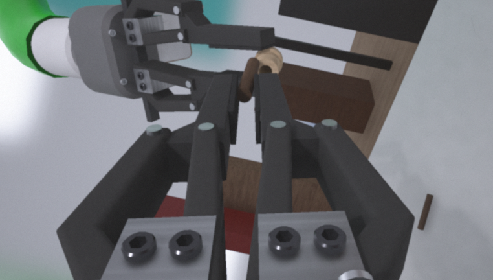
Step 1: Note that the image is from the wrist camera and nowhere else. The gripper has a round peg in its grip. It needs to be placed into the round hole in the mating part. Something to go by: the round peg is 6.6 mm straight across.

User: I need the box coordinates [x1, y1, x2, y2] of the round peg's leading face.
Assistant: [247, 57, 259, 69]

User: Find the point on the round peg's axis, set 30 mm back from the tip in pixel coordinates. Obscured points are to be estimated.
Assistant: [246, 87]

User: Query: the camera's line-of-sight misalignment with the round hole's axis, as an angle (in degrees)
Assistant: 17 degrees

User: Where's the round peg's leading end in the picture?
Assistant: [253, 63]

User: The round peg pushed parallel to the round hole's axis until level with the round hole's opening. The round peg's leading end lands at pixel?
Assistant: [254, 62]

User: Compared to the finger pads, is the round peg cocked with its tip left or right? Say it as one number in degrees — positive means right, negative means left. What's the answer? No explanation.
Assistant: +6

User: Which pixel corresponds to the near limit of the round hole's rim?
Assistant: [267, 65]

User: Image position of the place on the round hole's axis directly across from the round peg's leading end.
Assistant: [265, 72]

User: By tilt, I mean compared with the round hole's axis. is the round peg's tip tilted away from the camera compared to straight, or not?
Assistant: no

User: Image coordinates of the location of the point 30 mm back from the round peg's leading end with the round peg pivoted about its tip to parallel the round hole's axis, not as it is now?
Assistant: [245, 81]

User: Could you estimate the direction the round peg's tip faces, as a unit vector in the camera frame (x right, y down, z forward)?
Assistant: [0.07, -0.50, 0.86]

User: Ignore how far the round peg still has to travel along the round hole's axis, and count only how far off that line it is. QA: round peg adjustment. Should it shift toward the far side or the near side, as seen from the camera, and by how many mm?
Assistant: Far side, 2.5 mm

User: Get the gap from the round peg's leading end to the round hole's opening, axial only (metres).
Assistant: 0.0026 m
